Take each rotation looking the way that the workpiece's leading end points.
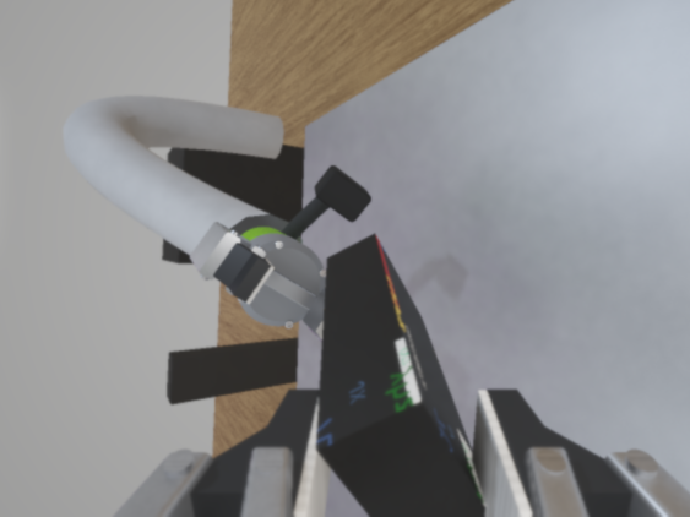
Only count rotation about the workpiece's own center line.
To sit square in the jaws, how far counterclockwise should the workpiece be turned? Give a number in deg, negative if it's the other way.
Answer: -27.0
